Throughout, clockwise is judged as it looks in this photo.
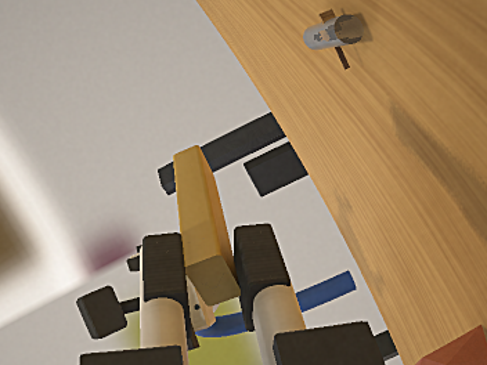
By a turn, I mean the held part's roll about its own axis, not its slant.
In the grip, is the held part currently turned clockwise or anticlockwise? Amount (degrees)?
20° anticlockwise
